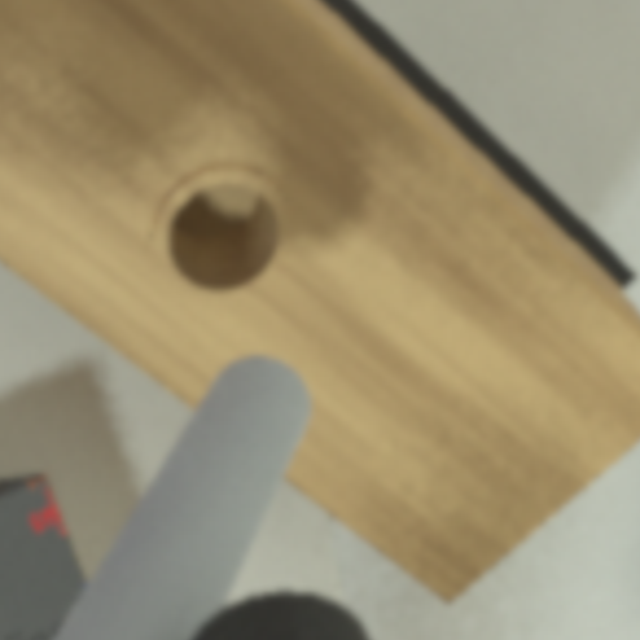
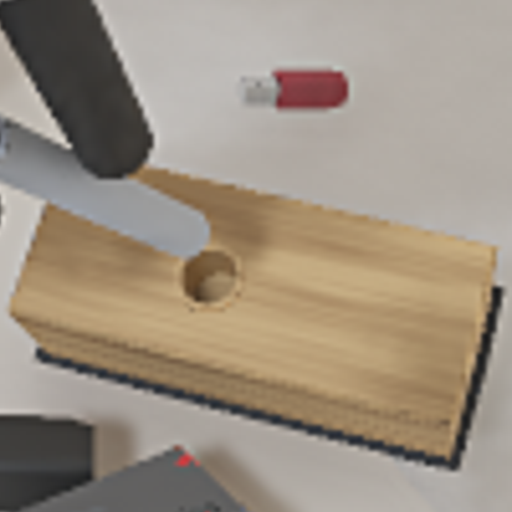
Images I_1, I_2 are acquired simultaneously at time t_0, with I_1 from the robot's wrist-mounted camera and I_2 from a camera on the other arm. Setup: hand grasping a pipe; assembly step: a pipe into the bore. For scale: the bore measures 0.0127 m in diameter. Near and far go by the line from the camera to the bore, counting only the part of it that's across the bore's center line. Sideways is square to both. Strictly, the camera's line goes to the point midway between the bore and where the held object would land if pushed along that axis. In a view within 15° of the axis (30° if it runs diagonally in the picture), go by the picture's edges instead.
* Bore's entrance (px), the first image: (223, 238)
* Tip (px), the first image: (259, 404)
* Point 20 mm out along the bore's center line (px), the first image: (244, 308)
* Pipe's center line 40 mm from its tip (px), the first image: (142, 623)
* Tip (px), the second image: (187, 234)
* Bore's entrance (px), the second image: (208, 276)
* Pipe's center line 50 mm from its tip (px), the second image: (45, 169)
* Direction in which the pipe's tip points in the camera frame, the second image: [0.41, 0.22, 0.89]
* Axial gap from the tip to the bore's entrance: 35.3 mm
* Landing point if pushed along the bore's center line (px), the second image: (213, 289)
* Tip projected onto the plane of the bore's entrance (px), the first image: (219, 266)
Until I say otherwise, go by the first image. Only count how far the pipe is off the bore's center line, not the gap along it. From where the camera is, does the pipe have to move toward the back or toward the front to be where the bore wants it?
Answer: front
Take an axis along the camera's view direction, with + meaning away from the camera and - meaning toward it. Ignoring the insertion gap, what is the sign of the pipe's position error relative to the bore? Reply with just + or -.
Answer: +
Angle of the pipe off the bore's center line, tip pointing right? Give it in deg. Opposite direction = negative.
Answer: 18
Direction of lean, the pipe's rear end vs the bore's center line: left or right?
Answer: Left
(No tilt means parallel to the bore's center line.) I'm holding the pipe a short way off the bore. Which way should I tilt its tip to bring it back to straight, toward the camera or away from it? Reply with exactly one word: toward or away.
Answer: toward
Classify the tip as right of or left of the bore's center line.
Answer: Left
